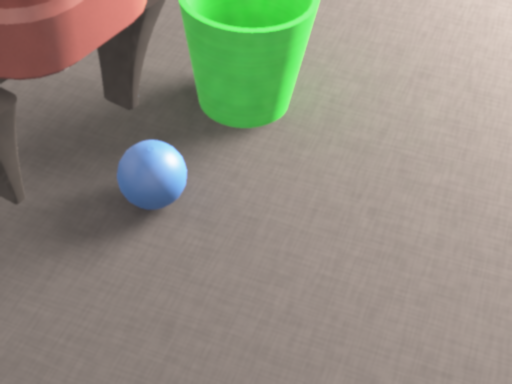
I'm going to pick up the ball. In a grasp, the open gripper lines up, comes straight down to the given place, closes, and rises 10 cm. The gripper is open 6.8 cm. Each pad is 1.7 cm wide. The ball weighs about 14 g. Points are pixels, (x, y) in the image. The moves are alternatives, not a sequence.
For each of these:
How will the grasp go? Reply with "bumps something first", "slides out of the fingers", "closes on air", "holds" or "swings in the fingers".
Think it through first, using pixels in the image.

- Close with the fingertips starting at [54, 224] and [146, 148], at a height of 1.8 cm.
Way in: a finger hits the ball at [157, 142].
Answer: bumps something first

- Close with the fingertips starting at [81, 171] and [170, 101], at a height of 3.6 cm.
Way in: clear.
Between the pads: nothing. They close 0.2 cm short of it.
Answer: closes on air
